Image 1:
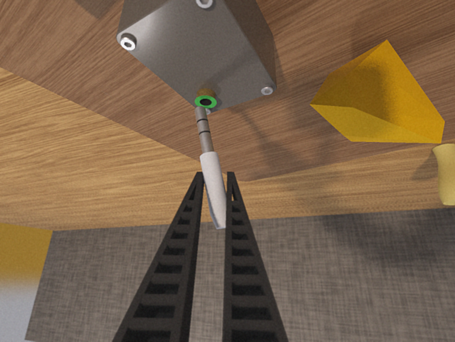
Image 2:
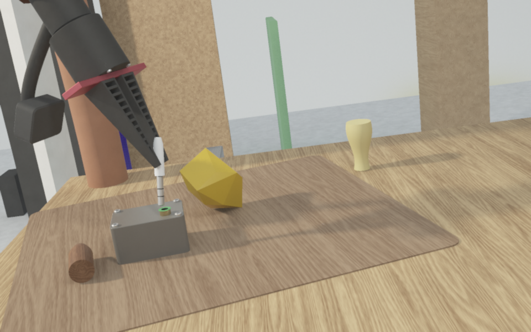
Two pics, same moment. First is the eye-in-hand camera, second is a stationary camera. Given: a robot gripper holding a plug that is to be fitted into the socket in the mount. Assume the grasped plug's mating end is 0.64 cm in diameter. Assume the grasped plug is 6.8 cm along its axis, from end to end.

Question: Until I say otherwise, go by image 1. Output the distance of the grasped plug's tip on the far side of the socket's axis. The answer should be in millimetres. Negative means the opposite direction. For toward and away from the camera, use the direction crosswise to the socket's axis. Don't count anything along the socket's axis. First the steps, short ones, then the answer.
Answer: Image 1: tip at [199, 108], socket at [205, 102]
Image 2: tip at [161, 205], socket at [164, 209]
Let g be the gap along the axis, d the offset away from image 1's camera, and s the offset to the right in image 1
s ≈ -3.2 mm
In image 1 it looks 3.6 mm out along the axis: 0.82 g + 0.58 d + 0.01 s = 3.6
In image 2 it looks 3.9 mm out along the axis: 0.95 g - 0.2 d + 0.25 s = 3.9
Solving: g = 4.8 mm, d = -0.6 mm
=> -0.6

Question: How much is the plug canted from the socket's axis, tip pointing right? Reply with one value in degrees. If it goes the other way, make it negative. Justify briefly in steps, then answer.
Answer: Tip at [199, 108]
50 mm back along its center line: [216, 191]
If it were straight, that would be at [194, 193]
The difference has a component of 21.5 px right
At about 2.01 px/mm, that's 21.5 / 2.01 = 10.7 mm
Its rear end leans asin(10.7 / 50) = 12° that way, so its tip points left
=> -12

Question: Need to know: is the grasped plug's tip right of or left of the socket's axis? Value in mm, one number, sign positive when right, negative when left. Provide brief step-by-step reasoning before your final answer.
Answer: Tip at [199, 108], socket at [205, 102]
Gap along the axis ≈ 4.9 mm
Pushed straight in, it lands at [200, 101]
Its miss has a component of 5.6 px left
Scale that way ≈ 1.74 px/mm
Offset = 5.6 / 1.74 = 3.2 mm
=> -3.2
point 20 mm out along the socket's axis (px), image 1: [204, 132]
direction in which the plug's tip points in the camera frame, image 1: [-0.20, -0.91, 0.36]
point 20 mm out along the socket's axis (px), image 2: [161, 190]
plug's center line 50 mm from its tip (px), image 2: [158, 155]
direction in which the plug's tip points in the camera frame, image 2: [0.04, 1.00, 0.09]
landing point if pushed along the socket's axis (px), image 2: [162, 210]
